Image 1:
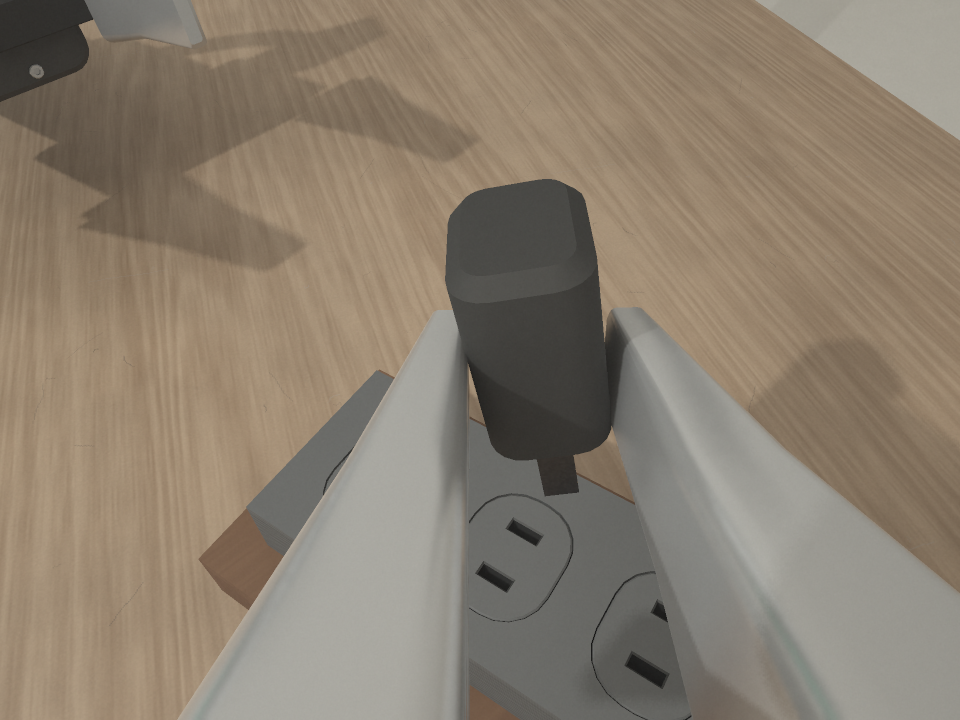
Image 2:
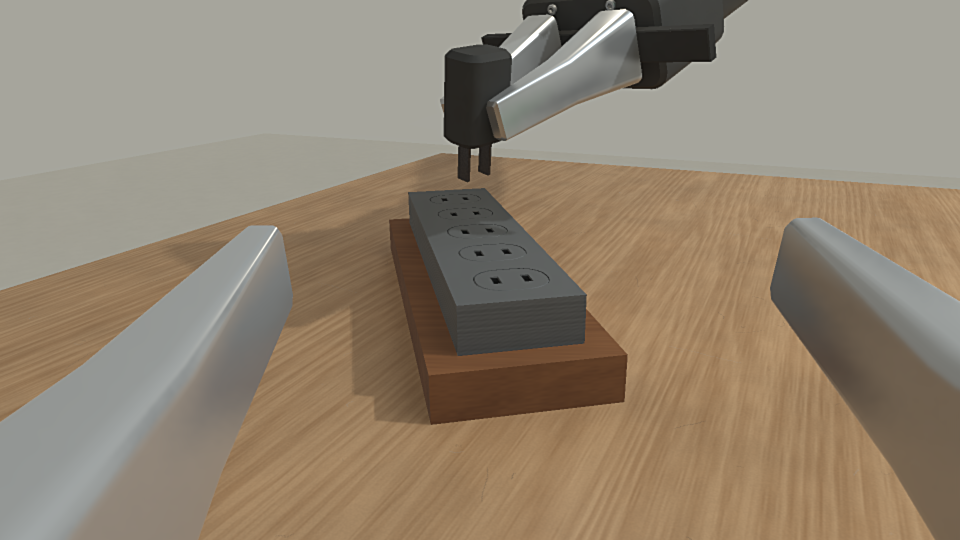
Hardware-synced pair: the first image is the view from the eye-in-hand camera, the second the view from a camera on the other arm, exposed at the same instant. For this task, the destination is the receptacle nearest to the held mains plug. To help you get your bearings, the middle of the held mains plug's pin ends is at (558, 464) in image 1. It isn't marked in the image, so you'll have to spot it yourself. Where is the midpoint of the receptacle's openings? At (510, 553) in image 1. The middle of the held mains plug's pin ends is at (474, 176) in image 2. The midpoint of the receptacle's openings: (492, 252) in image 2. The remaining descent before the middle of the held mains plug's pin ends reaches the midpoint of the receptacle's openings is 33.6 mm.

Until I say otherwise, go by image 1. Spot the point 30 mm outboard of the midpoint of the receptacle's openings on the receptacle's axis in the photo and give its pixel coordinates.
(511, 485)

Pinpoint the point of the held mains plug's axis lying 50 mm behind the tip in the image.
(519, 251)

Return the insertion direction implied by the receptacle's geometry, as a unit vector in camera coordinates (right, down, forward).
[0.02, 0.65, 0.76]

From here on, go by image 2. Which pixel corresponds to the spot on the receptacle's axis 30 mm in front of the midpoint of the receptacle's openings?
(492, 186)

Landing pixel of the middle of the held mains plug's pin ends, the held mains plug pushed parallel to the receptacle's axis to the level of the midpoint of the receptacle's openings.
(475, 249)

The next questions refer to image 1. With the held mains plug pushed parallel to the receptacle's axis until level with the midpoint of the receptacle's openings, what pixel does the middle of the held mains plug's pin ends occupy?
(549, 543)

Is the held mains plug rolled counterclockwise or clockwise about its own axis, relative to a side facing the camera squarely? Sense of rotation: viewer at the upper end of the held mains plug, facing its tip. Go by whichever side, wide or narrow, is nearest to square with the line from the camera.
Clockwise

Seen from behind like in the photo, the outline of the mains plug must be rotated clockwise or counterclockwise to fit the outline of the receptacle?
clockwise

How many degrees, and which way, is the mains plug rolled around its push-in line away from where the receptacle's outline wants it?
34° counterclockwise.

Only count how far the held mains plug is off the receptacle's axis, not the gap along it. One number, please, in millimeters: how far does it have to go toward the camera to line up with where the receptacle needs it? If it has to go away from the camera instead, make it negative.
+3.3 mm

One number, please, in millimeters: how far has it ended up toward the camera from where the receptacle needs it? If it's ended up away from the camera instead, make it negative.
-3.3 mm

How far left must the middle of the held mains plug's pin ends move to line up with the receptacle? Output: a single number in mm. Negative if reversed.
8.6

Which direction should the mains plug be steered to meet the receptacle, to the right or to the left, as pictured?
It should be steered to the left.

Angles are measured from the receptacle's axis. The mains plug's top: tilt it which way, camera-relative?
Toward the camera.

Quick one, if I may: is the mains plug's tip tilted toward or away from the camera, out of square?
Toward

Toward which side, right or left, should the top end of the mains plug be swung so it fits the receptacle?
right

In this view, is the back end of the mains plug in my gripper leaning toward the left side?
Yes
